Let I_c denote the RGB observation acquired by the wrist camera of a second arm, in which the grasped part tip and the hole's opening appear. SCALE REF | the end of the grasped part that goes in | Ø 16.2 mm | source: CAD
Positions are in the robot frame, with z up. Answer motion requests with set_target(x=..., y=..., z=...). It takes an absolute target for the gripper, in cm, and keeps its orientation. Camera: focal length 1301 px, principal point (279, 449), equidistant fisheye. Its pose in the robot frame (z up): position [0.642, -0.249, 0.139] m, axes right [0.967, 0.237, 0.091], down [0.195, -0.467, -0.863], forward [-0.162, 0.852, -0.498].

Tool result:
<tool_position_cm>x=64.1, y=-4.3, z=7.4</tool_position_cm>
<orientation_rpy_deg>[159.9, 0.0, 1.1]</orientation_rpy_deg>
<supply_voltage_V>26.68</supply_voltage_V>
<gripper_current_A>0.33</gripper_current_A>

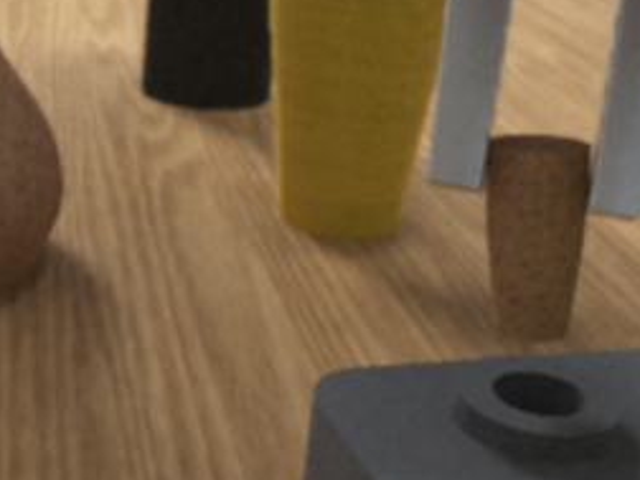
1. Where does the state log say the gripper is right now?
x=64.1, y=-4.3, z=7.4
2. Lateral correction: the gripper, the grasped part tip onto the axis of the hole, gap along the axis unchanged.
set_target(x=64.4, y=-4.3, z=7.4)
